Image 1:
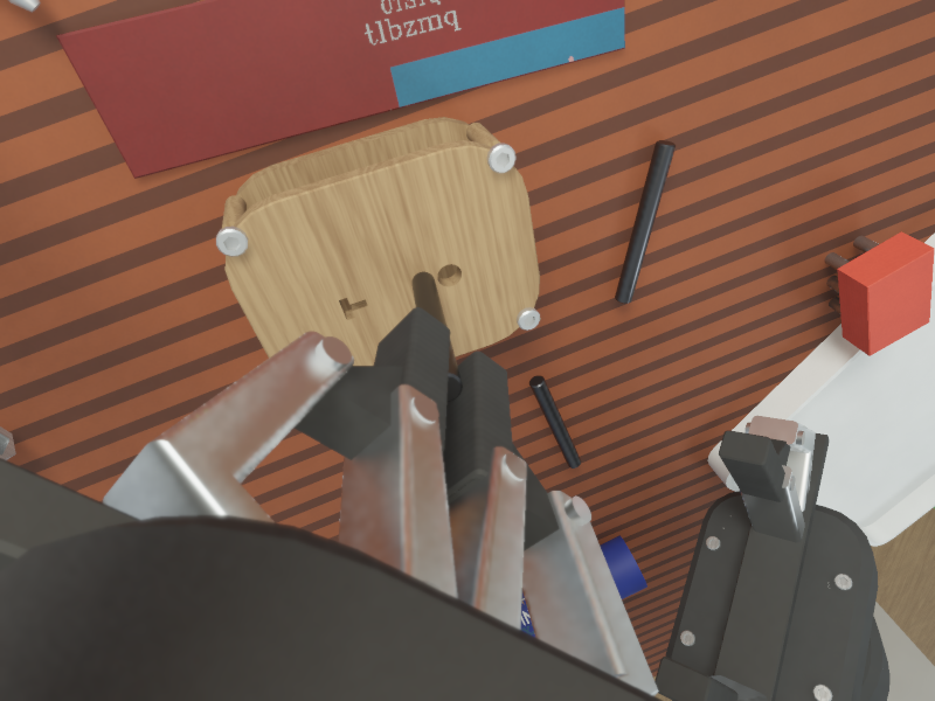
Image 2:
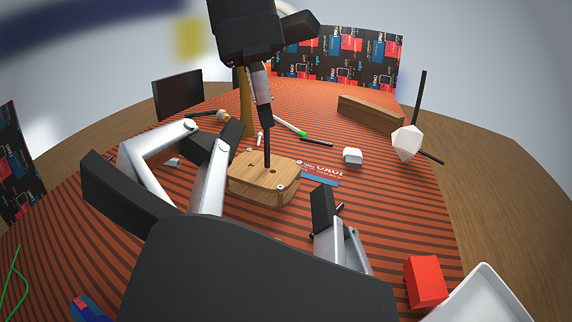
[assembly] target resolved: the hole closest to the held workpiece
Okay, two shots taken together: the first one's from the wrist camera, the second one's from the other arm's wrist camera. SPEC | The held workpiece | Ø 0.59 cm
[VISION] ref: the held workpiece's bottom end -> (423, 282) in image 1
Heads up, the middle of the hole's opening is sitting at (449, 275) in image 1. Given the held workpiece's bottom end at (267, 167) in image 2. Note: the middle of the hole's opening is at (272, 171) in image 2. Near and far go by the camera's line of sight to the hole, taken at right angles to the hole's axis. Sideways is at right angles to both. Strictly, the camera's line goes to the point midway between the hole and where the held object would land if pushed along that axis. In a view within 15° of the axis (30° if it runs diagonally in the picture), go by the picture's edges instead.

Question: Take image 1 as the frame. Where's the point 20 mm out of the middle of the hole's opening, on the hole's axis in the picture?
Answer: (470, 315)
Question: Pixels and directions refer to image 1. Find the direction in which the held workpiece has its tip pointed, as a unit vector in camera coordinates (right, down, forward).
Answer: [-0.14, -0.45, 0.88]
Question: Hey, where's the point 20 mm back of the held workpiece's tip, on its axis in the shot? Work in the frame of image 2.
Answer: (266, 148)
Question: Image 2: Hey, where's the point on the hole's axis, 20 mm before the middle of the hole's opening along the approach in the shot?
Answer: (272, 154)
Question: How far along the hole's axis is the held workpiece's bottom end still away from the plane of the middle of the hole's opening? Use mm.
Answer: 2 mm
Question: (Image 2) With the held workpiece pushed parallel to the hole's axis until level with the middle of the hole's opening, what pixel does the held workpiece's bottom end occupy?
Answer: (267, 168)
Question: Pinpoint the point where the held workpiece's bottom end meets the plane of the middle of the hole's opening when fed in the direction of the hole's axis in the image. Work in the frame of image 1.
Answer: (421, 278)
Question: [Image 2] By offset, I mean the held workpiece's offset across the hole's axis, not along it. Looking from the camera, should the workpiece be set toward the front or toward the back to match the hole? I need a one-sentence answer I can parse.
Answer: It should be set toward the front.
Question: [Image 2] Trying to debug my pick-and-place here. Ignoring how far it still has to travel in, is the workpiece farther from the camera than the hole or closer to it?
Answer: Farther
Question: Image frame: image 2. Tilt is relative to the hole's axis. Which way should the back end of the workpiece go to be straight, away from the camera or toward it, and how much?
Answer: Toward the camera, 12 degrees.
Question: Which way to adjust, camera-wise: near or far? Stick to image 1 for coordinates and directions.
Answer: Far.
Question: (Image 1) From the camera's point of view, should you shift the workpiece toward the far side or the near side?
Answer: The far side
